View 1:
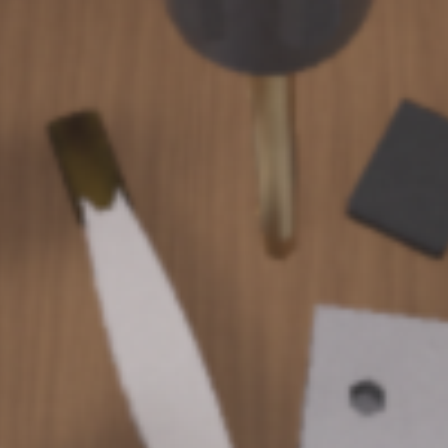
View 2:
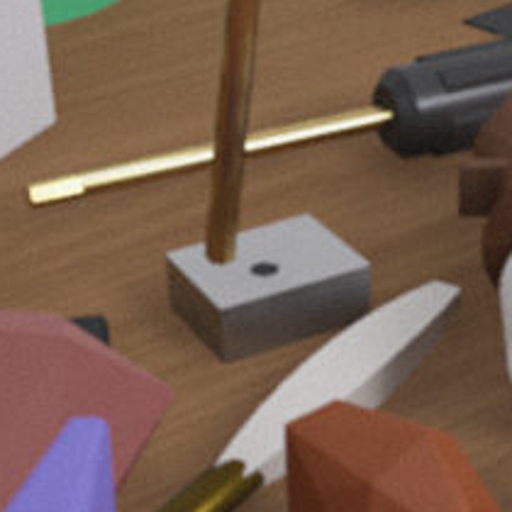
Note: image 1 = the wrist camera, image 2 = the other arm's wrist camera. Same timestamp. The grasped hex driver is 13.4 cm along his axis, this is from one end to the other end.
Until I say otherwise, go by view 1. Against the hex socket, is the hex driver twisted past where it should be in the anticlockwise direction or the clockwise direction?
anticlockwise
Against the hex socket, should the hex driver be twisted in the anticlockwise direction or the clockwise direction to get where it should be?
clockwise
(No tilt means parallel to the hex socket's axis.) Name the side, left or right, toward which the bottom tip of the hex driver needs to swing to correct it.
left
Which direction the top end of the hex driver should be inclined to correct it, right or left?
It should be inclined to the right.
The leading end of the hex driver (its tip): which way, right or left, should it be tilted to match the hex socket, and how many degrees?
Left, 3°
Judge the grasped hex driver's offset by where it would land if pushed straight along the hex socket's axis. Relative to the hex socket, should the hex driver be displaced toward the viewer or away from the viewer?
Toward the viewer
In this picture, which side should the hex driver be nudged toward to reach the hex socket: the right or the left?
It should be nudged toward the right.
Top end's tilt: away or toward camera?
toward
